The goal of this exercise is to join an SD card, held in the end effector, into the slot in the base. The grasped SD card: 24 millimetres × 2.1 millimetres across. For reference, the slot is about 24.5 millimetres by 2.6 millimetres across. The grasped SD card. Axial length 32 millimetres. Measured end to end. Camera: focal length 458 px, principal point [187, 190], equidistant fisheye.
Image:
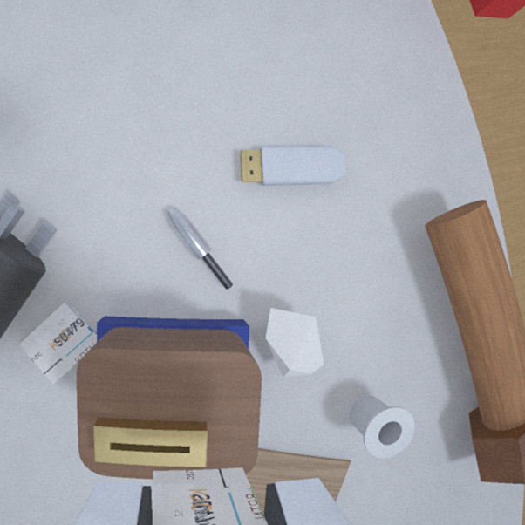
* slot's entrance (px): [149, 448]
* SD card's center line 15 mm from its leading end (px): [203, 498]
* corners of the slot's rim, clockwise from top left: [109, 442], [190, 446], [190, 453], [110, 449]
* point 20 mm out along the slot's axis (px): [144, 478]
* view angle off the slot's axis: 25°
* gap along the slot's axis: 17.1 mm
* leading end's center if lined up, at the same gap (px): [145, 473]
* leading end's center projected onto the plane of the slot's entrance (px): [196, 448]
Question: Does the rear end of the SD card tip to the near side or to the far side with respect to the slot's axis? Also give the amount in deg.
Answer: 2° to the near side
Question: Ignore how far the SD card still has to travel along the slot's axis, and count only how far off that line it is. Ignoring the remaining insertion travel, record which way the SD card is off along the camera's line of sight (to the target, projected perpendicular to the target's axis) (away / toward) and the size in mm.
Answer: Toward, 1.3 mm
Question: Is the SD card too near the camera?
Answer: Yes
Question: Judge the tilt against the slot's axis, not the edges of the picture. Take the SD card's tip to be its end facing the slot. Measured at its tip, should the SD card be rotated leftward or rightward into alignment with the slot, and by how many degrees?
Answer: Rightward, 3°
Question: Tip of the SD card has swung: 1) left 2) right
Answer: 1
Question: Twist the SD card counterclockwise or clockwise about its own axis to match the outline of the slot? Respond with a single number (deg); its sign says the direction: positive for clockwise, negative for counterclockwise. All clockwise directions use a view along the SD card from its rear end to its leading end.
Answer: 1
